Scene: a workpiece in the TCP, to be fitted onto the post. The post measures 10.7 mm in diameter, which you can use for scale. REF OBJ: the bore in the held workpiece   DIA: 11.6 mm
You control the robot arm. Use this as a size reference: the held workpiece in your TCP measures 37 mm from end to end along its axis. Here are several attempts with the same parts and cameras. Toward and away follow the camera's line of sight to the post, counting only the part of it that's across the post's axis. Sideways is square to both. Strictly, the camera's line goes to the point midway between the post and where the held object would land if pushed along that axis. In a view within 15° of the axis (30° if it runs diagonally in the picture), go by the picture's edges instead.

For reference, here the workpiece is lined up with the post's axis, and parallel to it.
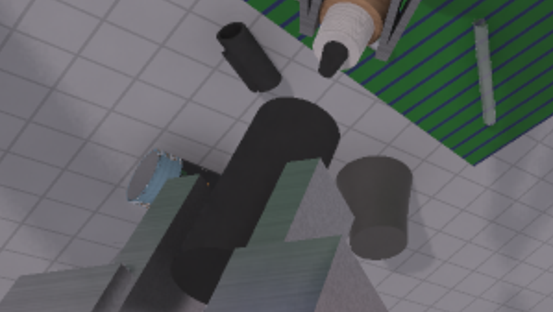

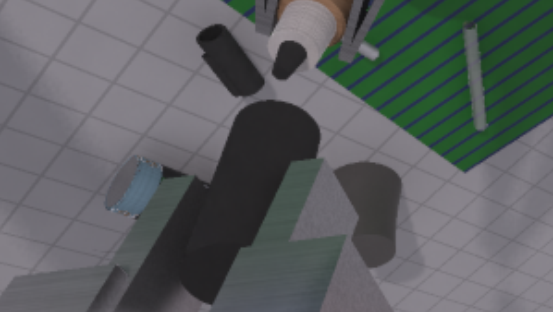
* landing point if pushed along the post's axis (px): (291, 106)

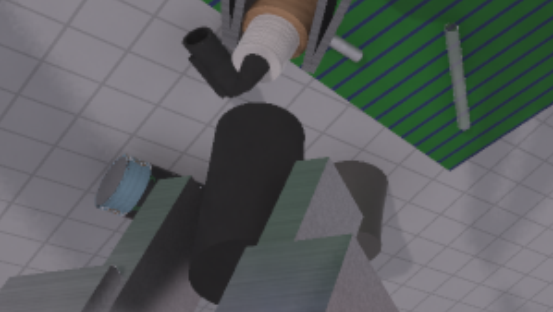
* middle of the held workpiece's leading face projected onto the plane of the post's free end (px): (286, 86)

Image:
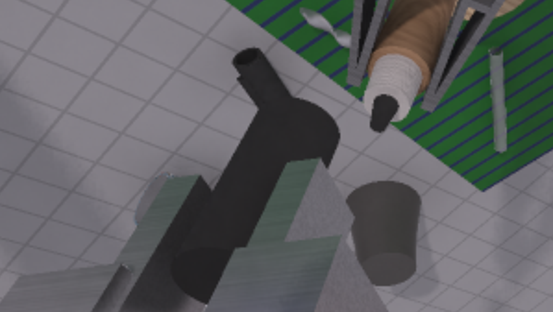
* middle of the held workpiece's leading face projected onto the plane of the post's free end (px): (314, 97)

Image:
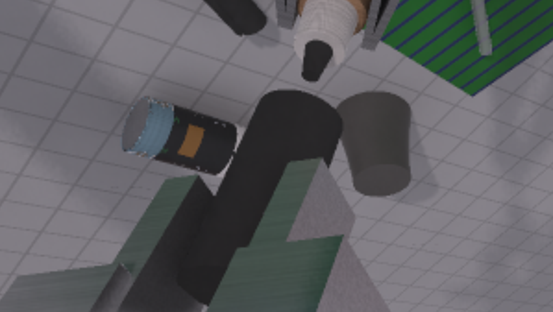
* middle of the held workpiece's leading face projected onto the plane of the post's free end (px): (312, 82)

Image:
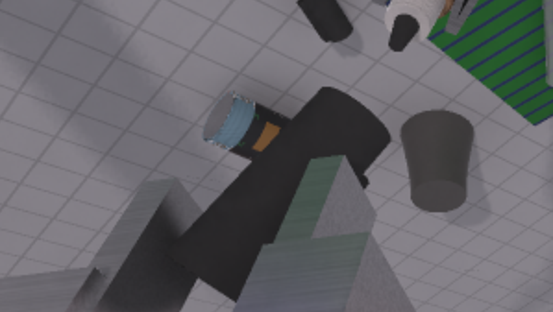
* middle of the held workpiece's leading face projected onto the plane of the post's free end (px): (395, 39)

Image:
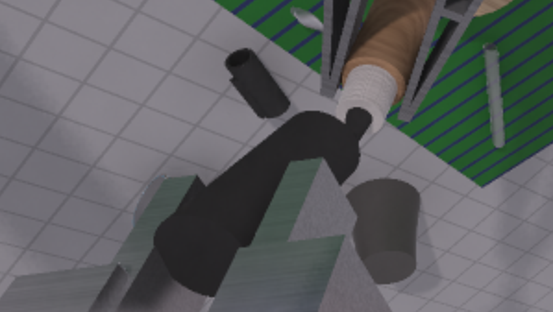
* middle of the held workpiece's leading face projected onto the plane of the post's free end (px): (330, 127)

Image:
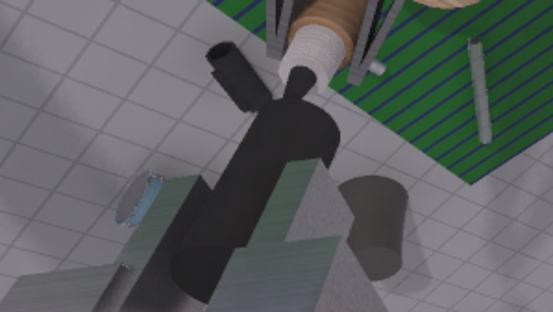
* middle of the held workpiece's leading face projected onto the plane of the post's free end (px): (312, 103)
